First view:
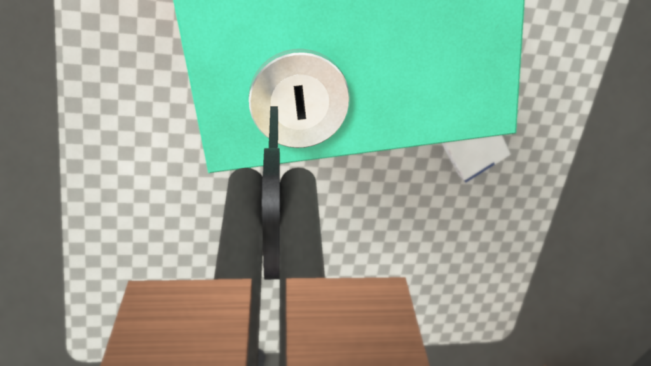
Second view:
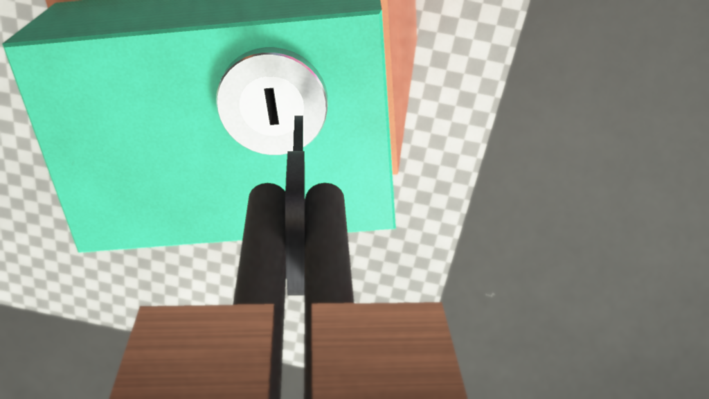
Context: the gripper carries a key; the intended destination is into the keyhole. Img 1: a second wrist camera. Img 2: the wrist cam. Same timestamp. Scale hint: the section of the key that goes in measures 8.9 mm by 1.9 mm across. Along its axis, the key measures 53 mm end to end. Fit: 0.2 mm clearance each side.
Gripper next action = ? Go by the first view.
Tilt the key's tail end 3° to the right, pivoting on its leading end. Turn it 7° anticlockwise, as seen from its tail end. Shift the key 7 mm to the right. Then push it straight in.
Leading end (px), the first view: (274, 118)
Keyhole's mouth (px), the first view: (300, 102)
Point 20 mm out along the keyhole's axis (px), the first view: (306, 134)
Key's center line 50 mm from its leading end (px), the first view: (271, 236)
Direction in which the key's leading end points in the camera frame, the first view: [-0.05, -0.50, 0.86]
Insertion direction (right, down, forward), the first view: [-0.11, -0.48, 0.87]
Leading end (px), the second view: (298, 120)
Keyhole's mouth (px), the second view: (271, 106)
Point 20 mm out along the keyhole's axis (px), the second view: (262, 146)
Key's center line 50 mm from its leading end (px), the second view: (295, 248)
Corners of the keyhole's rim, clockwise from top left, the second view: (263, 88), (273, 87), (279, 124), (269, 125)
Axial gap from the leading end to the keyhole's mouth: 9 mm
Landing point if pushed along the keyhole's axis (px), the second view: (301, 105)
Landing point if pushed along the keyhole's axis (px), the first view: (273, 105)
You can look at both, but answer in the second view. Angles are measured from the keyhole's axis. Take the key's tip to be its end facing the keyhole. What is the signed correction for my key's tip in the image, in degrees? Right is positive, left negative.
3°
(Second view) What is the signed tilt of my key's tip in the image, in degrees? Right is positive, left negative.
-3°
